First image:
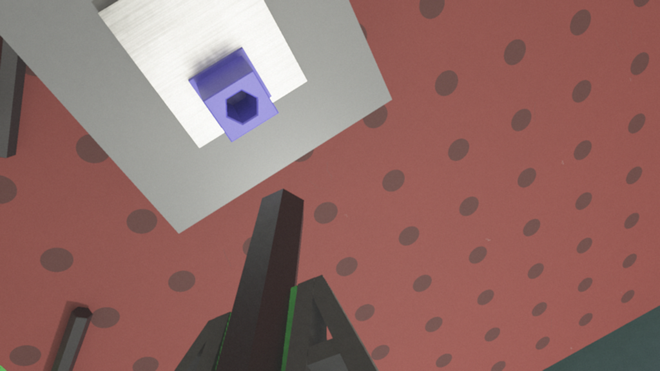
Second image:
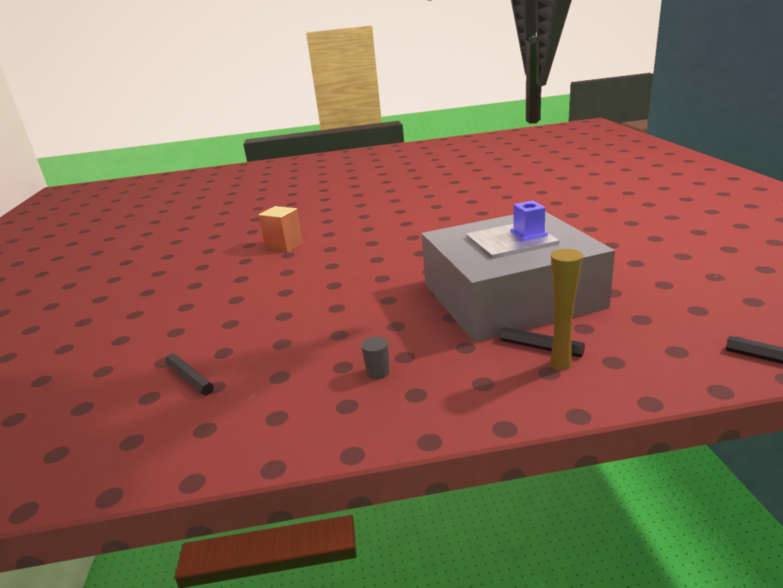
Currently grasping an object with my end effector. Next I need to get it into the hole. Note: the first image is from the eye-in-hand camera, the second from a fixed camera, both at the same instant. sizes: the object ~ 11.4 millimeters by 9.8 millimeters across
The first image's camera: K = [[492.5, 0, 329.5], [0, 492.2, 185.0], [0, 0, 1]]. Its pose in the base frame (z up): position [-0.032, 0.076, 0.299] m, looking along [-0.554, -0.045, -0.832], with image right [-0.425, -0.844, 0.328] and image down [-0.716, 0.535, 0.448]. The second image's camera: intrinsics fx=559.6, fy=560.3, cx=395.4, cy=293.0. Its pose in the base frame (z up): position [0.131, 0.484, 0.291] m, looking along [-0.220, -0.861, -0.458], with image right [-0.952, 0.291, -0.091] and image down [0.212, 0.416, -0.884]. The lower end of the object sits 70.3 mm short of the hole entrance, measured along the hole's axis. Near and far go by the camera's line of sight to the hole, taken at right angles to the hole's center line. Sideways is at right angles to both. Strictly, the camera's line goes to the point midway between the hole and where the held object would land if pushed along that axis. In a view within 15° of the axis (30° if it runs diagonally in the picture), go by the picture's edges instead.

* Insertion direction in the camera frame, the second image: [0.09, 0.88, 0.46]
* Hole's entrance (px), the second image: x=529, y=205
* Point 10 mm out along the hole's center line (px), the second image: x=529, y=194
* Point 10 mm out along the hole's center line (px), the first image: x=247, y=116
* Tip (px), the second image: x=533, y=120
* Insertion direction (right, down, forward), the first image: [-0.33, -0.45, 0.83]
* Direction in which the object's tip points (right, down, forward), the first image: [0.01, -0.46, 0.89]
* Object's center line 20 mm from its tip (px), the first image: x=274, y=258
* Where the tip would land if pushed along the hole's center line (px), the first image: x=233, y=112
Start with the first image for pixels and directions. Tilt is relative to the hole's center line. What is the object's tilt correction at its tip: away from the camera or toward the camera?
The tip needs 9° toward the camera.
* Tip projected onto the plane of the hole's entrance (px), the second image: x=531, y=206
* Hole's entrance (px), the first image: x=242, y=107
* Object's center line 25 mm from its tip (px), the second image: x=533, y=90
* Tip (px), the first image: x=283, y=208
